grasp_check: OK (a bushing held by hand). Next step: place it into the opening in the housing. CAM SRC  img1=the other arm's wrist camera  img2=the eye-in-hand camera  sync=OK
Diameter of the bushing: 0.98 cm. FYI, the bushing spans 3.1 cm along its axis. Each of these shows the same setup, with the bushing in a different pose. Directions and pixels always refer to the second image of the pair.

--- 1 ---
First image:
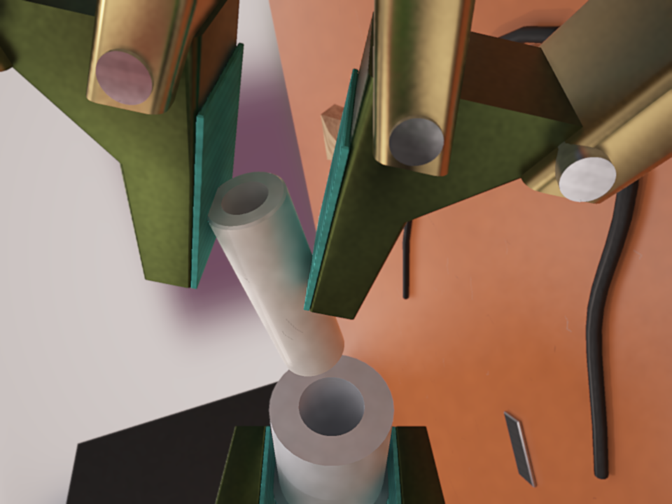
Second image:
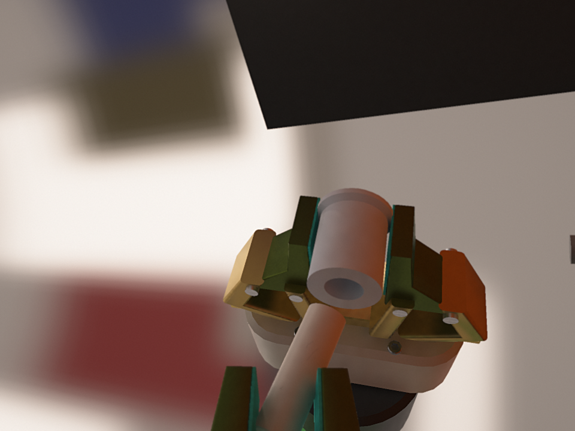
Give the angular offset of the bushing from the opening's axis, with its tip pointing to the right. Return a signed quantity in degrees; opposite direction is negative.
13

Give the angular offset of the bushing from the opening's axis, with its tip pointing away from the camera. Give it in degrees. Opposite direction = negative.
-3

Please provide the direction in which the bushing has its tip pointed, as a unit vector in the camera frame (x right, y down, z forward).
[0.42, -0.73, 0.54]

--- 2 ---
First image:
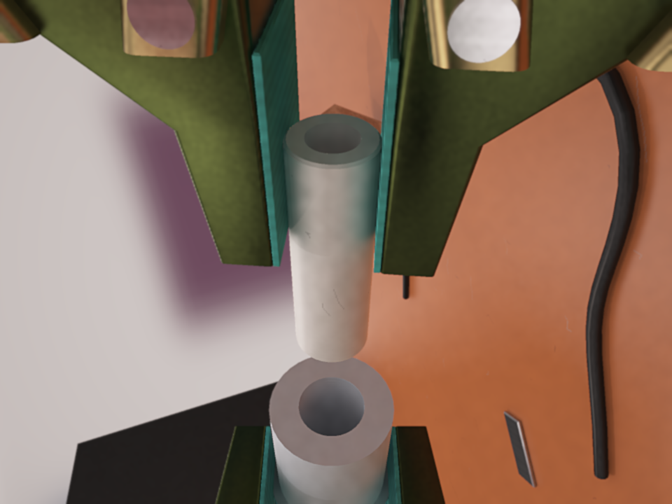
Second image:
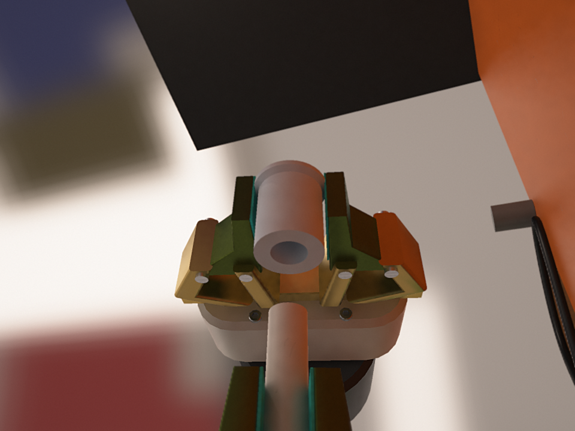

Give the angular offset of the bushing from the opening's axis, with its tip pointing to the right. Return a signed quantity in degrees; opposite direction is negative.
0

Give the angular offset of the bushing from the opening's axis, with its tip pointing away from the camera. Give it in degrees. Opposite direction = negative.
0

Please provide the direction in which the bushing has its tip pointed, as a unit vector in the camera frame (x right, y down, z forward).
[0.02, -0.73, 0.68]

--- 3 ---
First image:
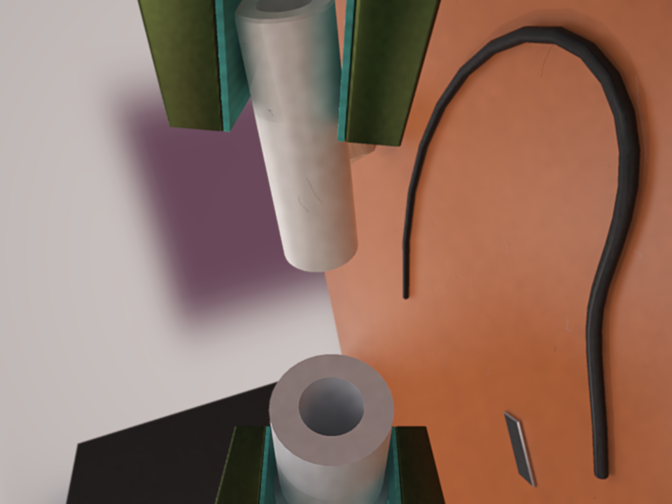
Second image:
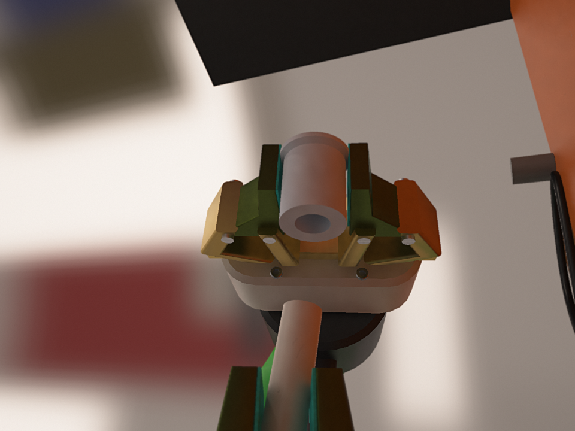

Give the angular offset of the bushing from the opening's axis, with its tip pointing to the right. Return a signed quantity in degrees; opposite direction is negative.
6

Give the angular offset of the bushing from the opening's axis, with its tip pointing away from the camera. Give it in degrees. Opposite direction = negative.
2

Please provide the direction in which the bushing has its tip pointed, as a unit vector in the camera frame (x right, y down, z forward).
[0.17, -0.79, 0.59]

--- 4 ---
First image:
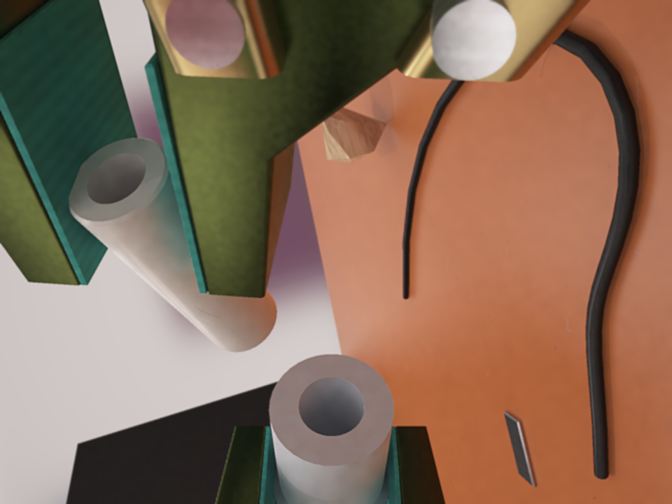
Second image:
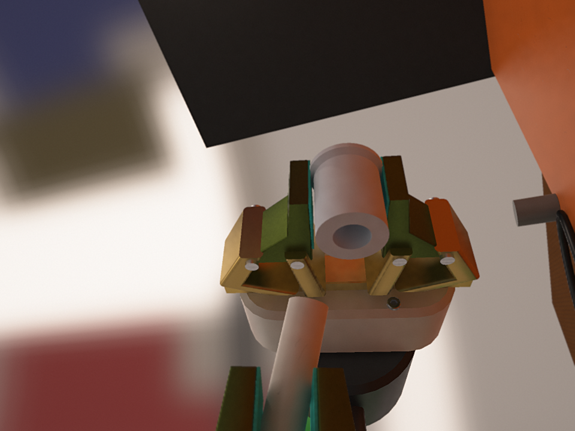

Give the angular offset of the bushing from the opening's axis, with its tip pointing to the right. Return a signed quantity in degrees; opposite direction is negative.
13

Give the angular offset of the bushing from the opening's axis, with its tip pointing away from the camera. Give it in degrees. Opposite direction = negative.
-15

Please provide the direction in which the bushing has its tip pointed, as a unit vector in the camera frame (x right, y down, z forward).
[0.22, -0.87, 0.43]

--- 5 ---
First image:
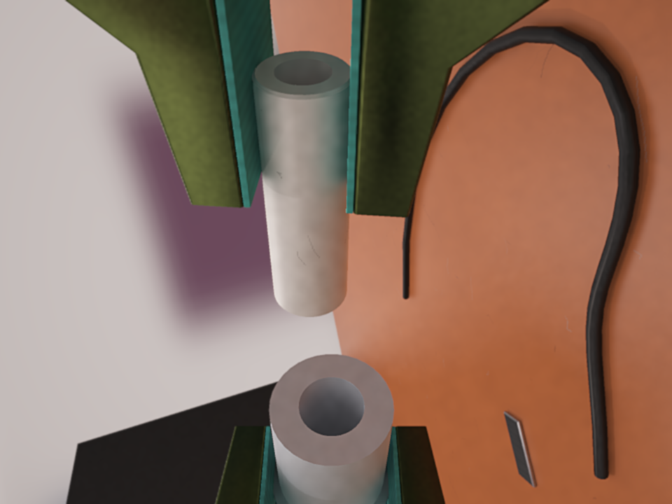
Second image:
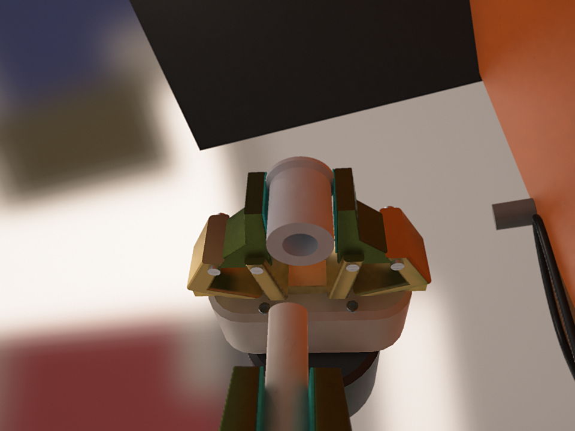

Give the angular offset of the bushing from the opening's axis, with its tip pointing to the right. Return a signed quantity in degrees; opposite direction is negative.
0

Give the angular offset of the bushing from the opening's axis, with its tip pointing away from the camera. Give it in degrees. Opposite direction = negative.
0

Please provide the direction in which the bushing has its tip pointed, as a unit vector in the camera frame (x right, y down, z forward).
[0.02, -0.73, 0.68]
